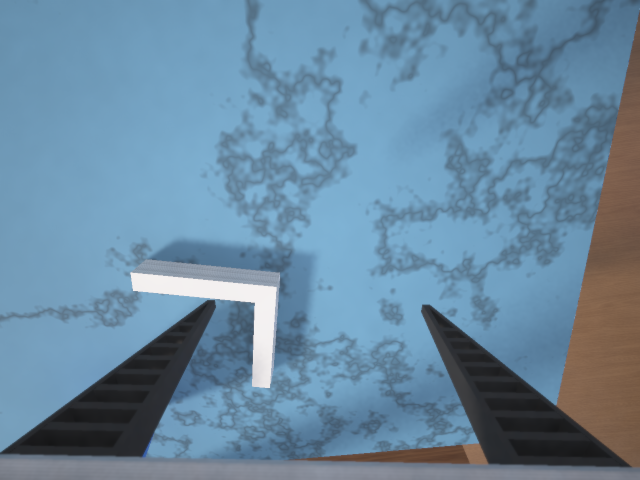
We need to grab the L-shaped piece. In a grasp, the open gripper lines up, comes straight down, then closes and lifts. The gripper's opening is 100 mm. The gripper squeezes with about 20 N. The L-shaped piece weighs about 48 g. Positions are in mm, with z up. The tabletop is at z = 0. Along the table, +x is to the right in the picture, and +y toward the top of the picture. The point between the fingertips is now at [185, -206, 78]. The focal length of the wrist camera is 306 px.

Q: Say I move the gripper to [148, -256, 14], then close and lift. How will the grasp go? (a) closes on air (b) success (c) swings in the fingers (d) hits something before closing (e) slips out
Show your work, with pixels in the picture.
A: Open fingertips: [201, 310] and [336, 313]
Their height above the table: 14 mm
Way in: clear.
The fingers overlap it by 6 mm from their tips.
Width at the pads: 14 mm
Once gripped, the pads press on it about 5° from head-on.
Weight: about 48 g
Center of mass: [235, 308], 23 mm horizontally from the middle of where it's gripped
The pads can hold that.
Answer: b

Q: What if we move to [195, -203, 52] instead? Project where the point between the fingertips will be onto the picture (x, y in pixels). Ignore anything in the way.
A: [337, 274]

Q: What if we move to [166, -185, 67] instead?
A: [280, 256]
